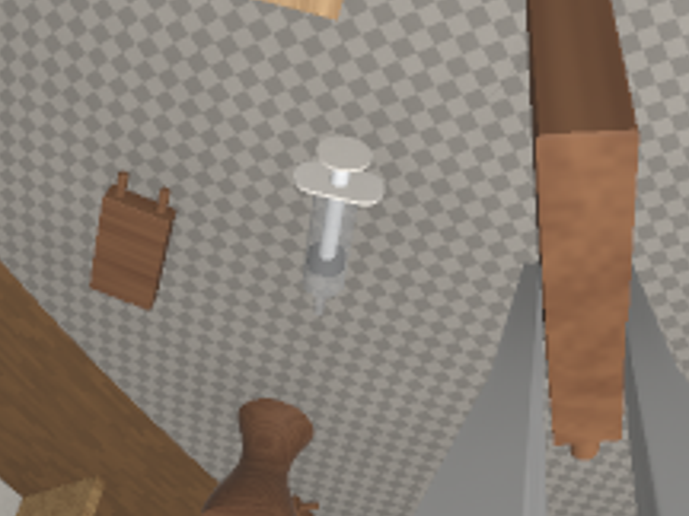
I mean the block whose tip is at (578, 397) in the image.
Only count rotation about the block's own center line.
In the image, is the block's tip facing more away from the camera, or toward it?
away
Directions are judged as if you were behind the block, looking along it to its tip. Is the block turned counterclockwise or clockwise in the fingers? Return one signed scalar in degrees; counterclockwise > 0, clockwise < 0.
3
